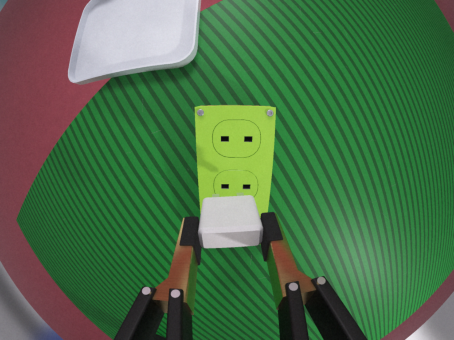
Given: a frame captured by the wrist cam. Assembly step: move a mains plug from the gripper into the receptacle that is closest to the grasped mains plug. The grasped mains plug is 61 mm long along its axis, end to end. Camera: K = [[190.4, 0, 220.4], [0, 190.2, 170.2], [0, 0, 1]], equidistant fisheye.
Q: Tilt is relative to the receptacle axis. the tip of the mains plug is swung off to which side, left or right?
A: left

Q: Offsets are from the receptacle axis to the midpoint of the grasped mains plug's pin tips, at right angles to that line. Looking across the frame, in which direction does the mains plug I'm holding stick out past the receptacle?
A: To the left.
